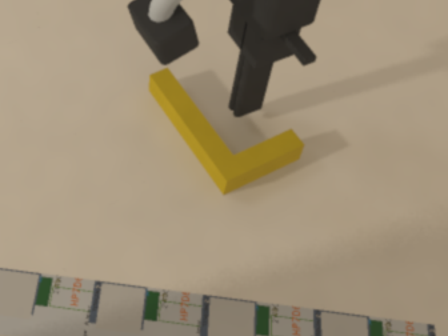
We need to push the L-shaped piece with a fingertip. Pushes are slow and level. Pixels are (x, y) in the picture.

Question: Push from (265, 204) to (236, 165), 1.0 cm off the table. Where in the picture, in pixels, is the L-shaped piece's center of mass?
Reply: (216, 137)

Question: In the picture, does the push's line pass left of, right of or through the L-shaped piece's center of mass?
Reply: Through it

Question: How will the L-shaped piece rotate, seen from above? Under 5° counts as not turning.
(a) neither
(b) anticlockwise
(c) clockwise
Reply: a
